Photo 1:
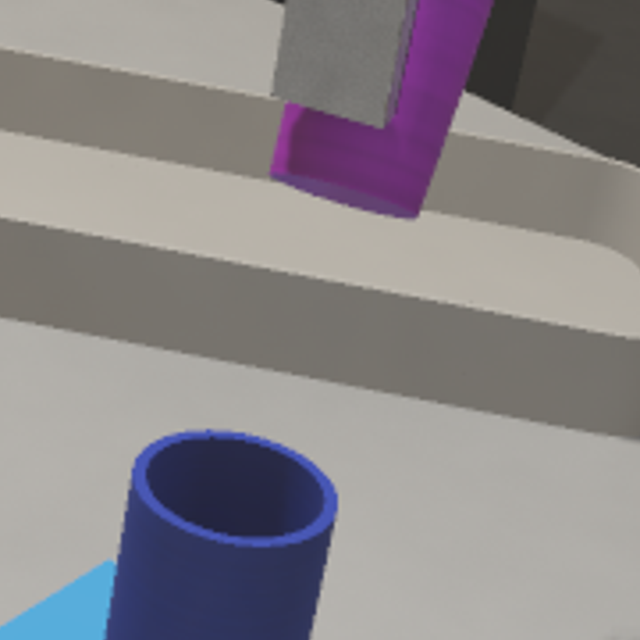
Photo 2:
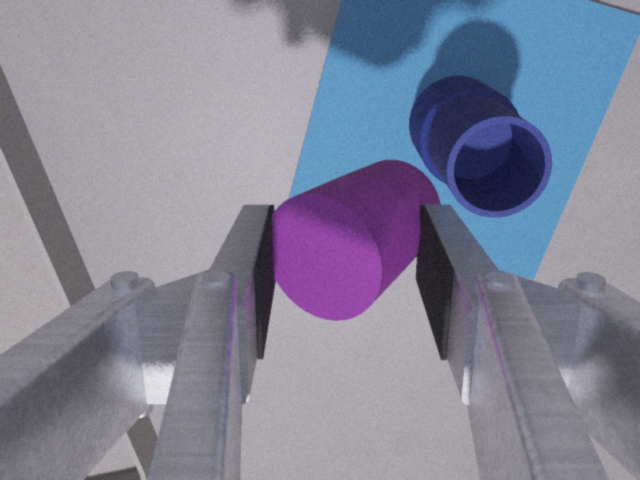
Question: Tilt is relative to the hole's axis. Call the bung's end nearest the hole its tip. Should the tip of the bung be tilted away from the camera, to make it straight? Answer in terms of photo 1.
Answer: Yes
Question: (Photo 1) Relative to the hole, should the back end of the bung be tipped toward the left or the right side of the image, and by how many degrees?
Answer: Toward the left side, 5.5 degrees
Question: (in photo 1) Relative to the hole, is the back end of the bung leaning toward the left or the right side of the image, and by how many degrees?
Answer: Toward the right side, 5.5 degrees
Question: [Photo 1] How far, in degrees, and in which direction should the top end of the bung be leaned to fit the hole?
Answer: 5.5° to the left
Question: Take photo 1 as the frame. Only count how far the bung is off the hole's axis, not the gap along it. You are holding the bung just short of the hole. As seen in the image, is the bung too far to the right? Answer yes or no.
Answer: Yes
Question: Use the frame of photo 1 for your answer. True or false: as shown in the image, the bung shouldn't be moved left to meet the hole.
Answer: False
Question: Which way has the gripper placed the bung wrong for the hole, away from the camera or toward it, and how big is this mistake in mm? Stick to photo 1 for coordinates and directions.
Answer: Away from the camera, 36.0 mm.
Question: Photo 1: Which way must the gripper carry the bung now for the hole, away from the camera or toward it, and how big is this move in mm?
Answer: Toward the camera, 36.0 mm.
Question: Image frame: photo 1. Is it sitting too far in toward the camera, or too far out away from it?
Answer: Too far out away from it
